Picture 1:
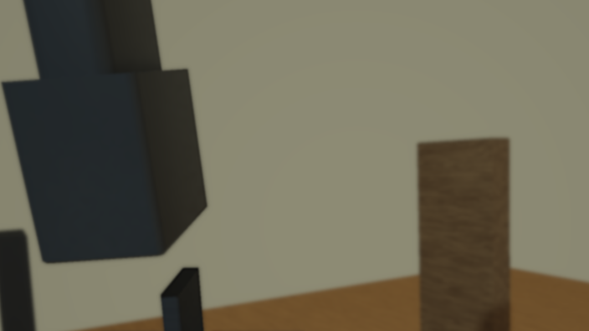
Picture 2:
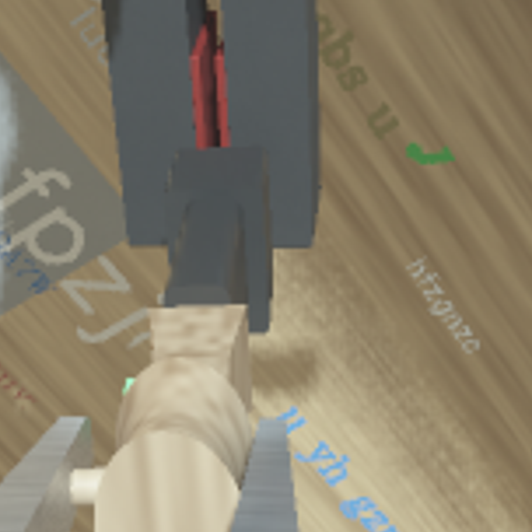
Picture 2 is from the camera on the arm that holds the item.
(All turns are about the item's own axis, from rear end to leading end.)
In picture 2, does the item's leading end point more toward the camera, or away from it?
Away
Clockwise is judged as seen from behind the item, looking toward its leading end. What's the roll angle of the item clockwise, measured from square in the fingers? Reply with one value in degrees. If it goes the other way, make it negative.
-1
